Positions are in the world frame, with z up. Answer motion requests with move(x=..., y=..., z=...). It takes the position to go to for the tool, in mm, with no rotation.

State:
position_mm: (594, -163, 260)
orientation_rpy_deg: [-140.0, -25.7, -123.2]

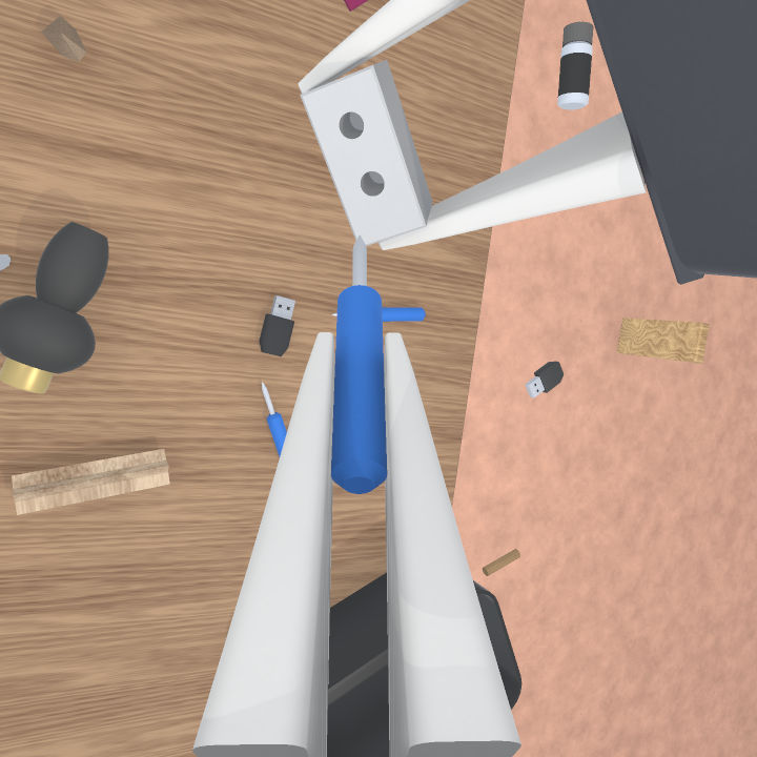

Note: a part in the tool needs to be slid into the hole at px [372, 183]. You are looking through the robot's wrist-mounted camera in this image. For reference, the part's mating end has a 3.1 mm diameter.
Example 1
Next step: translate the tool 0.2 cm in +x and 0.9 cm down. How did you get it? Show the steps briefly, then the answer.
Now at (594, -163, 260)
Move by (2, 0, -9)
x: 594 + 2 = 596
y: -163 + 0 = -163
z: 260 - 9 = 251
=> move(x=596, y=-163, z=251)
